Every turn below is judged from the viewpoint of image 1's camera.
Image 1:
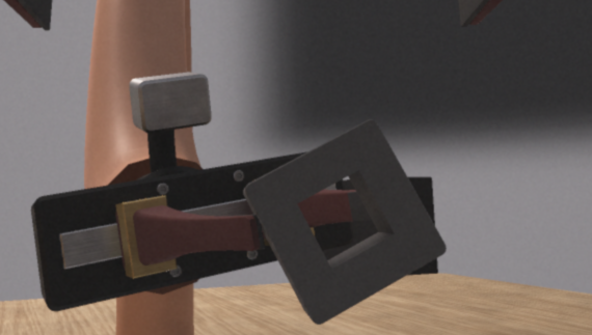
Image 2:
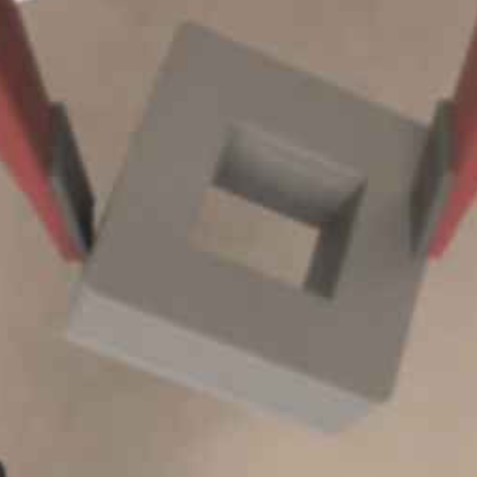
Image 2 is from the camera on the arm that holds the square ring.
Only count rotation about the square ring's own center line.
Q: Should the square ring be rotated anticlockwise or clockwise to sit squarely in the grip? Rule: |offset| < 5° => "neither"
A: clockwise

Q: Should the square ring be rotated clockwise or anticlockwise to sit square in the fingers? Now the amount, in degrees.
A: clockwise, 17°
